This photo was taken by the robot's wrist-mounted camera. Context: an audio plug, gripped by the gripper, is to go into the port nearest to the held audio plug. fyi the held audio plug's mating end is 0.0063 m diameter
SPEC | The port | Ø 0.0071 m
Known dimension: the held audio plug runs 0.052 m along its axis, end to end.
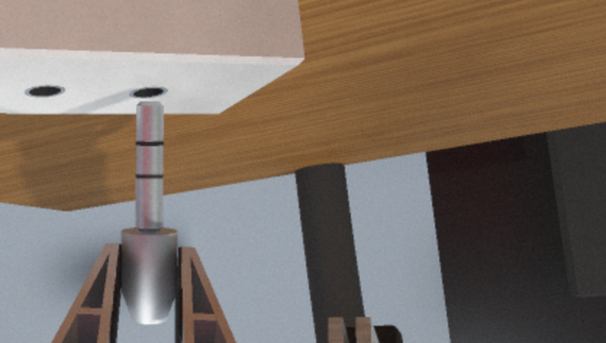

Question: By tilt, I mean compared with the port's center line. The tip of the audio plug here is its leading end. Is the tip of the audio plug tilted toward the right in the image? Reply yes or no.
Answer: yes

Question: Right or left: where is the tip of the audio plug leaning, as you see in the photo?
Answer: right

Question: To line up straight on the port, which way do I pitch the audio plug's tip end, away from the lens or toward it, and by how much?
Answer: Away from the lens, 14°

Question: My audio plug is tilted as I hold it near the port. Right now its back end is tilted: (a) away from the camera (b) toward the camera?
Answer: a

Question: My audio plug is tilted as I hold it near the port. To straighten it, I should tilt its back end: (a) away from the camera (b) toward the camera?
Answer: b

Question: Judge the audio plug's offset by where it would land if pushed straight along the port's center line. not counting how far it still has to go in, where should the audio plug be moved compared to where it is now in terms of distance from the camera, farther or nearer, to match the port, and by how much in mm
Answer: farther, 3.4 mm
